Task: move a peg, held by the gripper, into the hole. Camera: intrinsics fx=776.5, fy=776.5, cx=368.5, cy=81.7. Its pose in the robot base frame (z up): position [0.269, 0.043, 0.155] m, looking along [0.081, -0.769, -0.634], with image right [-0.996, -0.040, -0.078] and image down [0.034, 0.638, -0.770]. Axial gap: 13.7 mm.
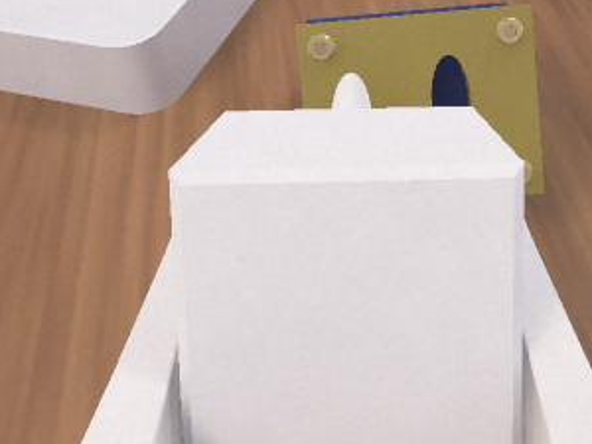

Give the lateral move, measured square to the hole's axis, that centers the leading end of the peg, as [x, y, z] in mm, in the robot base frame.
[-22.3, -2.3, 0.5]
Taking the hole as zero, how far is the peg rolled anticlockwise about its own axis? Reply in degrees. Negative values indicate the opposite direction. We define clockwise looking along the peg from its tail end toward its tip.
-4
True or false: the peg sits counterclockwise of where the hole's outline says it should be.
False.
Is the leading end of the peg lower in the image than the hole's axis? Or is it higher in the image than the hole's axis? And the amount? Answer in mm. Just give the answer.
2.7 mm lower
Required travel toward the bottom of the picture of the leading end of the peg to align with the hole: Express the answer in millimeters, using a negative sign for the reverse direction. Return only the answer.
-2.7
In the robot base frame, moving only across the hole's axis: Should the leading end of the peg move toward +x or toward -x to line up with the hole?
-x
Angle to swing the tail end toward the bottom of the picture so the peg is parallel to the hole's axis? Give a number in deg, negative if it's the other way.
-2
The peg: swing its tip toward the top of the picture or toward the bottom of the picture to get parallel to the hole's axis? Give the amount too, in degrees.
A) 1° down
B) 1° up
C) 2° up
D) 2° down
D
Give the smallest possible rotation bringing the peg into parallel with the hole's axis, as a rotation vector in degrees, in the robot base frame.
[2, 1, -1]
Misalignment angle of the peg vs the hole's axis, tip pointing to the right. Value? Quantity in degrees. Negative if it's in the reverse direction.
-2
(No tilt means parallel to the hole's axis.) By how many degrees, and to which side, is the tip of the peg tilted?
2° to the left
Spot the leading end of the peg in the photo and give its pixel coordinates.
(351, 122)
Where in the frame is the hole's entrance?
(451, 101)
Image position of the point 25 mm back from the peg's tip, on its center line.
(351, 147)
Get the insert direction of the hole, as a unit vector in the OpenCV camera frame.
[0.01, -0.10, 1.00]
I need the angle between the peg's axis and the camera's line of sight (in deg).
11
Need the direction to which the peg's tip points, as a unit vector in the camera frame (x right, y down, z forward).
[-0.02, -0.13, 0.99]
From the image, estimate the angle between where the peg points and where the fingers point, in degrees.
27
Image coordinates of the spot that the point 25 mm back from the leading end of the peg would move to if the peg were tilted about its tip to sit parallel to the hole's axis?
(347, 143)
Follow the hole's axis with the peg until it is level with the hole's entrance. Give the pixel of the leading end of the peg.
(353, 113)
